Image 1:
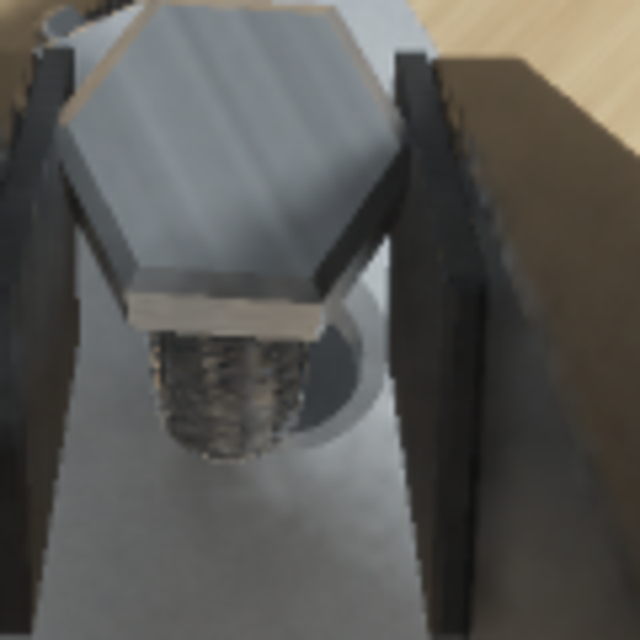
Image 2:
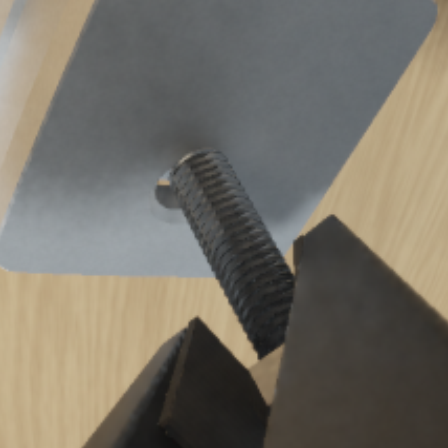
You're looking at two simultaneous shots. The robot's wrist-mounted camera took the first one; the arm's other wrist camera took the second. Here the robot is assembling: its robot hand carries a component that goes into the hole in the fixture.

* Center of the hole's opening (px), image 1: (279,347)
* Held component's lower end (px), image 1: (227,393)
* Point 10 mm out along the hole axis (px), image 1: (284,300)
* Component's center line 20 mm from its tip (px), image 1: (230,297)
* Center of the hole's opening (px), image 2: (192,191)
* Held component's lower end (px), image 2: (197,170)
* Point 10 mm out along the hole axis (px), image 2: (215,237)
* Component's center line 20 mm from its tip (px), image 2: (249,266)
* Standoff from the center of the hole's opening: 0.2 mm
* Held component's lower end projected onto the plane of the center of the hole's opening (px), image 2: (197,169)
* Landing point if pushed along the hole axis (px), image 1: (227,393)

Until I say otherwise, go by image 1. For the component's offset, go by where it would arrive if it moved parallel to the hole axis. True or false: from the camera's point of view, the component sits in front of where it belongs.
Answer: True

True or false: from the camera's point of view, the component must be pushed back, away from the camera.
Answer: True

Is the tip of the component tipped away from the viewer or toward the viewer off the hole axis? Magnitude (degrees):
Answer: 0°

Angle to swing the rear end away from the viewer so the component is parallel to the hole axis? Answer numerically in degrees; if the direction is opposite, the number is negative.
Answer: 0
